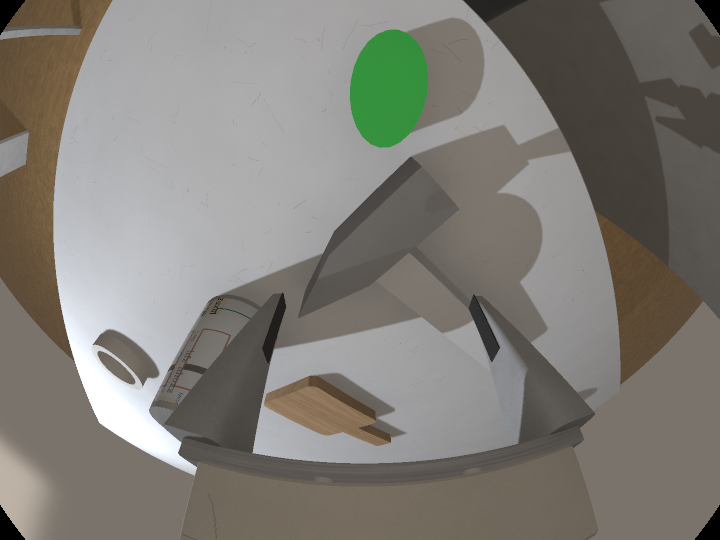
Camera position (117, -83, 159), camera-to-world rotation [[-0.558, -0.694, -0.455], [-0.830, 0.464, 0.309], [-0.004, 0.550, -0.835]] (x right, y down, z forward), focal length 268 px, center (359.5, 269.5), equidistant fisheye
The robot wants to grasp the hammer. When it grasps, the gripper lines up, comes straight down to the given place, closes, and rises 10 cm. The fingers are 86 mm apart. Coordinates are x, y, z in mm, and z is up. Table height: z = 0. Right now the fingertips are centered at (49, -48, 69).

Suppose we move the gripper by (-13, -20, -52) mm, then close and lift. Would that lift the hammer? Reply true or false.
false

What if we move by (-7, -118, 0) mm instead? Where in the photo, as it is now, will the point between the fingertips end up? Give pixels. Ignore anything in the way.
(600, 193)

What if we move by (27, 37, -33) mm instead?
(293, 260)

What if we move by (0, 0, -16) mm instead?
(378, 281)
